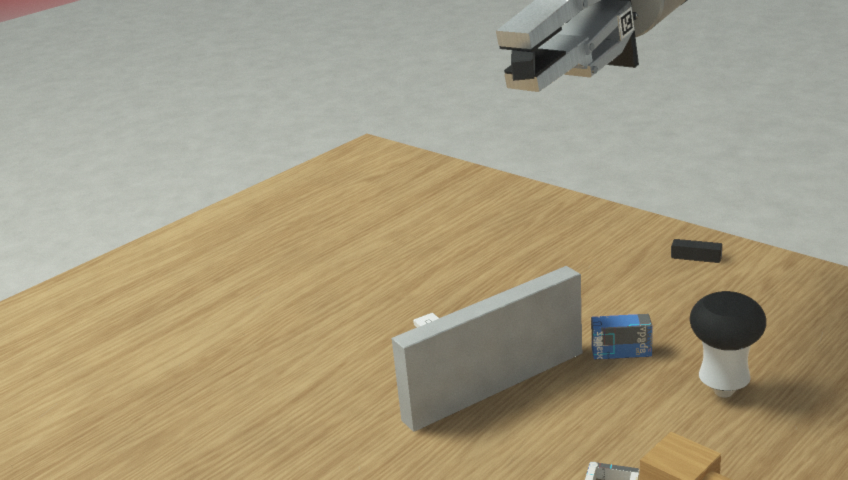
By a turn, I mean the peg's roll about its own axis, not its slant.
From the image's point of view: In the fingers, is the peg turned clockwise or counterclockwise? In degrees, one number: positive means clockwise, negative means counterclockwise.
4
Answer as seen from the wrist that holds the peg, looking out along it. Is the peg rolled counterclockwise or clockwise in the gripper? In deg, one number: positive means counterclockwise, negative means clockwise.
4
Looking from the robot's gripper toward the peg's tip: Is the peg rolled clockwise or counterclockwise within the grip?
Counterclockwise
